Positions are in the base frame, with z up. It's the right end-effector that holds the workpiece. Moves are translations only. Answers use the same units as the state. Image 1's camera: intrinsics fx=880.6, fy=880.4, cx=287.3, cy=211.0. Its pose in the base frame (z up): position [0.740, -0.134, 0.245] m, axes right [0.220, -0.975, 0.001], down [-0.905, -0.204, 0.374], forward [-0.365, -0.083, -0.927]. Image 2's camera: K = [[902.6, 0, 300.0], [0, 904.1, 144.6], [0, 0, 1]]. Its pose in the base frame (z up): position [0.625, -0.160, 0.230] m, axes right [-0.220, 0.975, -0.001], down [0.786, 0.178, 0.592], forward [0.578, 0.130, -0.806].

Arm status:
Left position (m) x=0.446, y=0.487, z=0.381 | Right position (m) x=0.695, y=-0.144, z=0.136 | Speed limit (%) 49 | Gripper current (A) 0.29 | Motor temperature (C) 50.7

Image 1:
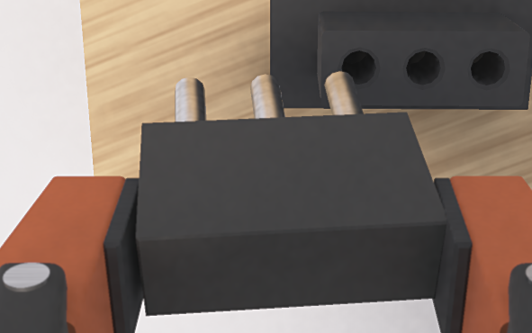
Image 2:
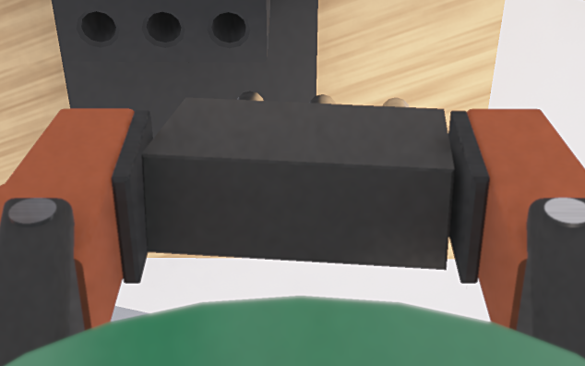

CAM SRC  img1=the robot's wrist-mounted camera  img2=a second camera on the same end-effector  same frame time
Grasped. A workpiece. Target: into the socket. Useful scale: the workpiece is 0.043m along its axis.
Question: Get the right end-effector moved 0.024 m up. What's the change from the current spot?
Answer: x=0.000, y=0.000, z=0.024

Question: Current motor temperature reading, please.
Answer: 50.7 C

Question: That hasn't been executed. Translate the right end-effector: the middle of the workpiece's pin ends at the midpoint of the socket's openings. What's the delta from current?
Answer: x=0.004, y=-0.029, z=-0.023
